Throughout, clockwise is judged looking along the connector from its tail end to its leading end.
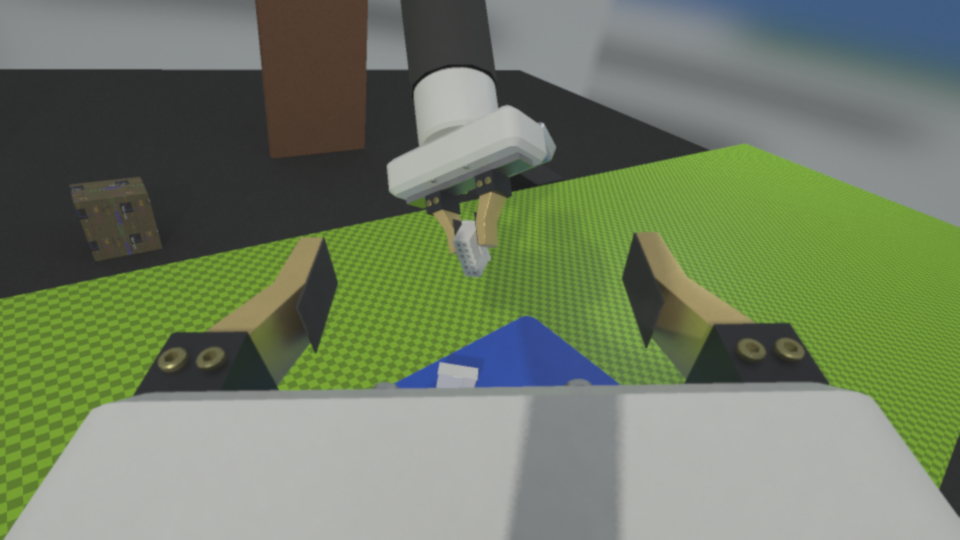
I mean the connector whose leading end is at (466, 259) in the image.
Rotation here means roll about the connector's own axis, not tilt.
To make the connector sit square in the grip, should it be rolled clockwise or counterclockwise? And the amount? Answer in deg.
18° clockwise
